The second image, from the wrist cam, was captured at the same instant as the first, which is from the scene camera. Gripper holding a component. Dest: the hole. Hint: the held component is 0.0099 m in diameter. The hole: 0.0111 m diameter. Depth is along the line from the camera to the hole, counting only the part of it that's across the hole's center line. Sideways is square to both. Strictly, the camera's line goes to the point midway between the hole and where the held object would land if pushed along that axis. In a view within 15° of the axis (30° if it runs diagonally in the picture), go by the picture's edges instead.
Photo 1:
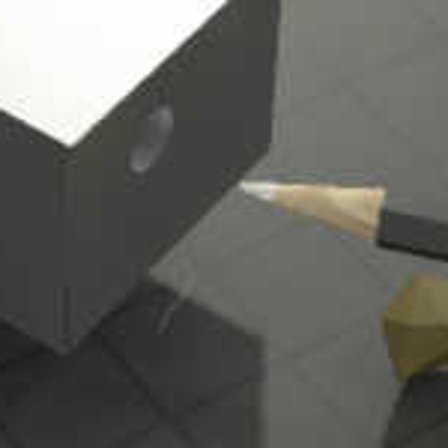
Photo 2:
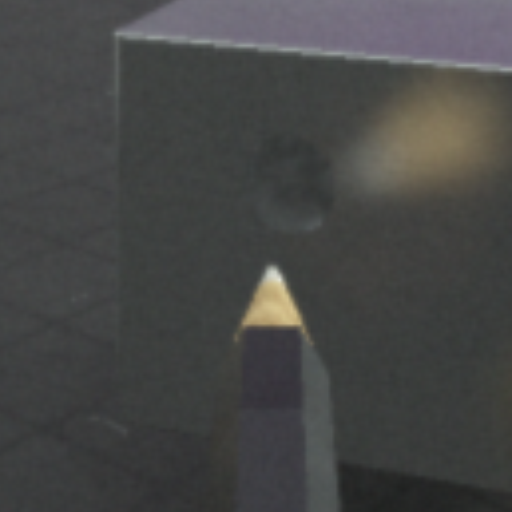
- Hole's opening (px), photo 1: (151, 139)
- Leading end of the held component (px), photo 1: (240, 186)
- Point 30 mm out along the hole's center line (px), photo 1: (309, 222)
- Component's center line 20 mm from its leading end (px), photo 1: (363, 213)
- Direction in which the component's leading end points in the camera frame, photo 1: [-0.96, -0.17, 0.22]
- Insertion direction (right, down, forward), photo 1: [-0.81, -0.35, 0.47]
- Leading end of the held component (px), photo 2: (272, 272)
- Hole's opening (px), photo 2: (288, 184)
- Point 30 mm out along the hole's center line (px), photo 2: (185, 286)
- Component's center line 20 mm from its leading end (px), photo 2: (272, 359)
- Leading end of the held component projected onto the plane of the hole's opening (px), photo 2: (317, 221)
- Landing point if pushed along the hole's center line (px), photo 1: (163, 145)

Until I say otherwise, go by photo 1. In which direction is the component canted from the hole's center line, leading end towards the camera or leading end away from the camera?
Towards

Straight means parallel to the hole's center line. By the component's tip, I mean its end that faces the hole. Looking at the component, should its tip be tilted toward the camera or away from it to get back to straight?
away

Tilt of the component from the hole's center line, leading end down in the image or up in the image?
Down

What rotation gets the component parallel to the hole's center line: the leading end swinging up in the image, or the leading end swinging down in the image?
Up

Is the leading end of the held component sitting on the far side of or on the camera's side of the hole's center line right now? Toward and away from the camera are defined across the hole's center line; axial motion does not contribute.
Far side

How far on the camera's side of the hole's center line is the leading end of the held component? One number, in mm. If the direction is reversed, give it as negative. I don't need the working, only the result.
-5

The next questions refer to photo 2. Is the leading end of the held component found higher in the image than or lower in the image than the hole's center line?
Lower

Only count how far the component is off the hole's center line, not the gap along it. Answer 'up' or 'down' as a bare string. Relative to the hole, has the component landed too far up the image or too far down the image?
down
